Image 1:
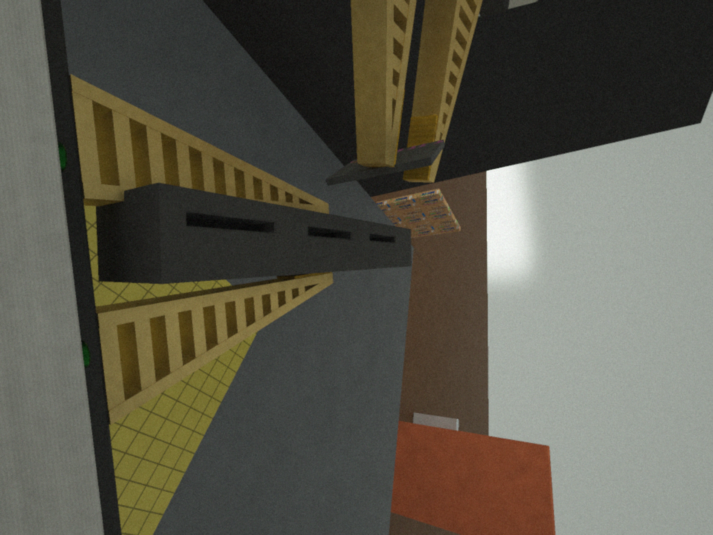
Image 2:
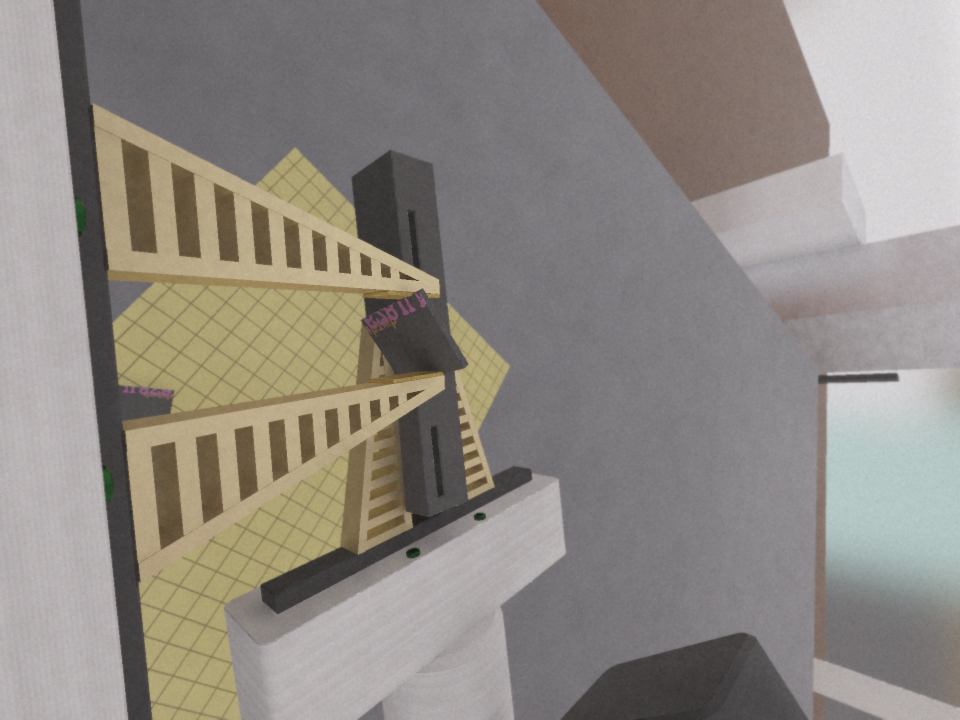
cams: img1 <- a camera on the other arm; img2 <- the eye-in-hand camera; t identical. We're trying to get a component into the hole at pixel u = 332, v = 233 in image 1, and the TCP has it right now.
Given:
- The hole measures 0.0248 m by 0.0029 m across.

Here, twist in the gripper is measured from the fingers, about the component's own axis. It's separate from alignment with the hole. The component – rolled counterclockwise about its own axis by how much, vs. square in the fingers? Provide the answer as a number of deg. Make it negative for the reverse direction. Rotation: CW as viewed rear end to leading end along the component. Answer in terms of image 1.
27.9

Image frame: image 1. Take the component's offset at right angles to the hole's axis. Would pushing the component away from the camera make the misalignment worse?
Yes

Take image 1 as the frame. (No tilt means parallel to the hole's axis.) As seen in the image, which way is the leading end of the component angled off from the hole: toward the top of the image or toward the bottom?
bottom

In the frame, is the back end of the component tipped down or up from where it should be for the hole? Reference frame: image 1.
up

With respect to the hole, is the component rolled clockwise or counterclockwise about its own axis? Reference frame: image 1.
counterclockwise

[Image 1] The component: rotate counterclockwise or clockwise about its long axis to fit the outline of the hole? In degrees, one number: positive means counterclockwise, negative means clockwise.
-28.3

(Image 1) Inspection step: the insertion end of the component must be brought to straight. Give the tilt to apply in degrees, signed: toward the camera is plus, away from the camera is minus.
-5.7°

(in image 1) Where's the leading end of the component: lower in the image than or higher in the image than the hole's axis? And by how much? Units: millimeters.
19.5 mm higher

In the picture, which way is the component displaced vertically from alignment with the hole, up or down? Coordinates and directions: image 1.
Up
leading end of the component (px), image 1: [341, 171]
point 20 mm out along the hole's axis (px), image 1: [386, 229]
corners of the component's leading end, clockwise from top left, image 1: [325, 179], [353, 160], [355, 165], [327, 186]
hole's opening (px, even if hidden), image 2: [426, 352]
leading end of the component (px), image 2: [383, 351]
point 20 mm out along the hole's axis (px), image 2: [465, 346]
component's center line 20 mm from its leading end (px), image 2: [419, 338]
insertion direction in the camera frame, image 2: [-0.72, 0.09, 0.69]
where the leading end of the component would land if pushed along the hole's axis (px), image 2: [377, 352]
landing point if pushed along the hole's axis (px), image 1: [333, 173]
